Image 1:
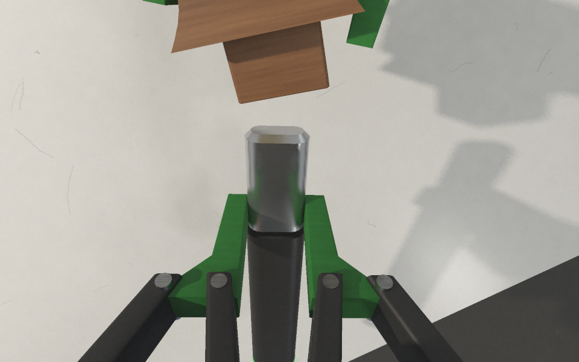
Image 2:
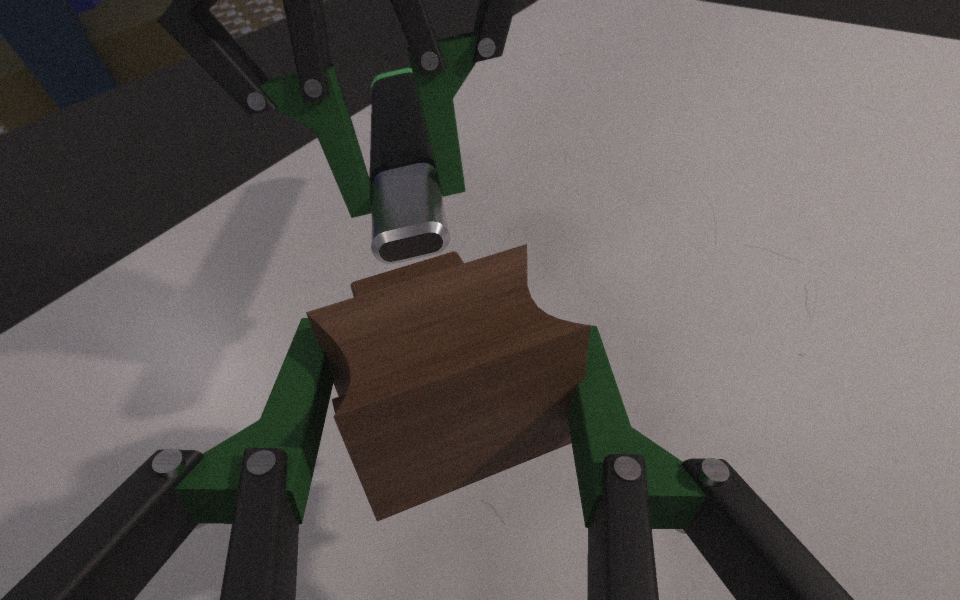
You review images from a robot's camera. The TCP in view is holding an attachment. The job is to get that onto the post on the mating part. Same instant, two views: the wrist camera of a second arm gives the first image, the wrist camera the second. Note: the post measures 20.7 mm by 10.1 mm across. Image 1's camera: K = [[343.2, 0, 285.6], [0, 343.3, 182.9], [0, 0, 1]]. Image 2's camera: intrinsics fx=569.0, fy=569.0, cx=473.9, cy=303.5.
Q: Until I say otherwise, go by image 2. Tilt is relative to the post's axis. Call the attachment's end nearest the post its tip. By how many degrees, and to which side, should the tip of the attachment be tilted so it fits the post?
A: 14.1° to the right

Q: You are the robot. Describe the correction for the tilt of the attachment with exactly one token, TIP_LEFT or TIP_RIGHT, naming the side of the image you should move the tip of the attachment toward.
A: TIP_RIGHT

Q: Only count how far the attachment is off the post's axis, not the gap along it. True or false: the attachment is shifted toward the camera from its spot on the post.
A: False

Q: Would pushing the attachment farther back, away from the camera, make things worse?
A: Yes

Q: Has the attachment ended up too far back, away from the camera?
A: Yes

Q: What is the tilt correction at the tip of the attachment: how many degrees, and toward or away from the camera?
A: 4.8° away from the camera

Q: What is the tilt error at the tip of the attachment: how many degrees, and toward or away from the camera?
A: 4.8° toward the camera

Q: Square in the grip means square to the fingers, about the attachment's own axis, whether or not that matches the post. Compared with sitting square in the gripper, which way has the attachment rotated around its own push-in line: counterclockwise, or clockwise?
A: It has rotated counterclockwise, by 7.2 degrees.

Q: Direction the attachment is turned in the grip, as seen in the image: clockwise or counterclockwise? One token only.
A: counterclockwise

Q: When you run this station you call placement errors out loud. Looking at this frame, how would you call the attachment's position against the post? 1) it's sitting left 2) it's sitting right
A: 1

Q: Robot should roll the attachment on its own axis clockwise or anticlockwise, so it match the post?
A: anticlockwise

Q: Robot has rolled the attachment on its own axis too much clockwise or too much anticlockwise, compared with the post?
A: clockwise

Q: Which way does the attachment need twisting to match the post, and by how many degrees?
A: Counterclockwise, 5.0°
